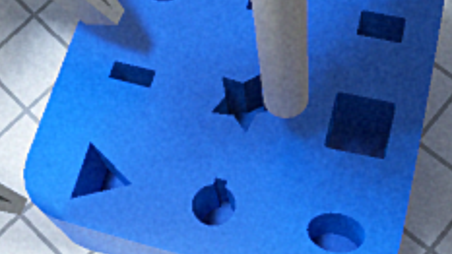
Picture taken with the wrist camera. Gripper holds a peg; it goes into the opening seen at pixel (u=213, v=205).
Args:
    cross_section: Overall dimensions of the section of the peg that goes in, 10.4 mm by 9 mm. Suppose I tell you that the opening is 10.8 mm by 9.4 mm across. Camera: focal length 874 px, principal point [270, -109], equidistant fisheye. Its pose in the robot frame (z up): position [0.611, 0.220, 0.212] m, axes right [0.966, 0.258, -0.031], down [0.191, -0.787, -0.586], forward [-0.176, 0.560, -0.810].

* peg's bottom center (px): [286, 97]
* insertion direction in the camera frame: [0.03, 0.59, 0.81]
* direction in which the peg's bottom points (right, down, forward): [0.04, 0.61, 0.79]
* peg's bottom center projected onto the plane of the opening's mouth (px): [287, 129]
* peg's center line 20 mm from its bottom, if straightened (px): [284, 55]
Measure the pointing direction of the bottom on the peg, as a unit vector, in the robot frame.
[0.02, -0.03, -1.00]
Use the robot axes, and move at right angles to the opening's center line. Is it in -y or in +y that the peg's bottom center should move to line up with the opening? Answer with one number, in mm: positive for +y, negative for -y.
-20.8
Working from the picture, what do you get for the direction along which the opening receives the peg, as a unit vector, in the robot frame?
[0.00, 0.00, -1.00]
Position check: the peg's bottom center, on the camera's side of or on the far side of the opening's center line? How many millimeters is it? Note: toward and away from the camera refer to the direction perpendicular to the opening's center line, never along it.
14.5 mm to the far side
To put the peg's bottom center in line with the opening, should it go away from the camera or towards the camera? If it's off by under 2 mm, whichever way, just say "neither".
towards
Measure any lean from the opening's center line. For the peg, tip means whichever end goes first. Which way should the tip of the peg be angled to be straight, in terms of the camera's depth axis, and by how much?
Away from the camera, 2°
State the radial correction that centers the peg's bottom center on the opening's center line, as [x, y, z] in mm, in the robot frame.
[-10.8, -20.8, 0.0]
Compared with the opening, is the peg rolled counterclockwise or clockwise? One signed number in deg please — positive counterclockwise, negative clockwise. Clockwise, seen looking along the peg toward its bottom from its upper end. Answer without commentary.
14
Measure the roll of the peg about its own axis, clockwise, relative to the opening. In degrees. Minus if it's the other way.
-14
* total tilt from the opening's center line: 2°
